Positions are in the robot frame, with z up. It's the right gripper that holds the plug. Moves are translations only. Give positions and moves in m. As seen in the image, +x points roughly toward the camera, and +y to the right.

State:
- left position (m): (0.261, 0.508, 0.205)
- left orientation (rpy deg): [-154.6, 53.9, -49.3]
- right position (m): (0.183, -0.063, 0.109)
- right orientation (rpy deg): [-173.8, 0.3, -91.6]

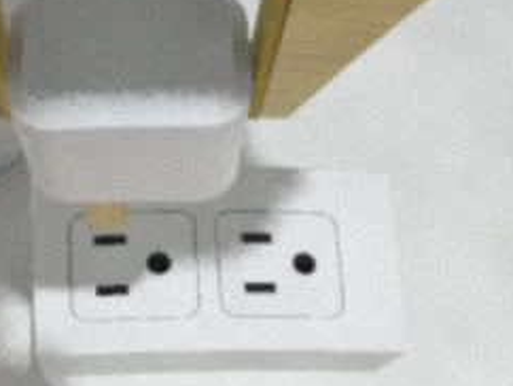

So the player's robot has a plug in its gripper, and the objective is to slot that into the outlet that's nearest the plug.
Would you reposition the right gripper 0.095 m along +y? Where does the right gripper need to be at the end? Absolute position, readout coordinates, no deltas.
(0.183, 0.032, 0.109)
